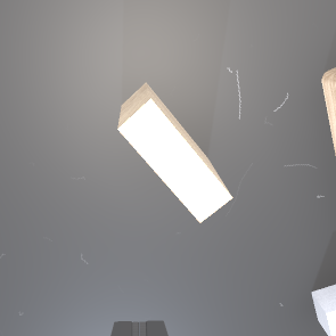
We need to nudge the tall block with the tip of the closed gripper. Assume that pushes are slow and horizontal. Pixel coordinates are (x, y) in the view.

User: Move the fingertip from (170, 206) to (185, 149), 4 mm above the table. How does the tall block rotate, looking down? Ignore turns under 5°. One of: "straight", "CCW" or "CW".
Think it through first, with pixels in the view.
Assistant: In the view, it goes mostly up.
The center of mass is at (170, 146). Projected to the push's height, it's at (166, 133).
The push's line passes right of the center of mass.
Pushing up, right of the center of mass, turns it counterclockwise.
Answer: CCW
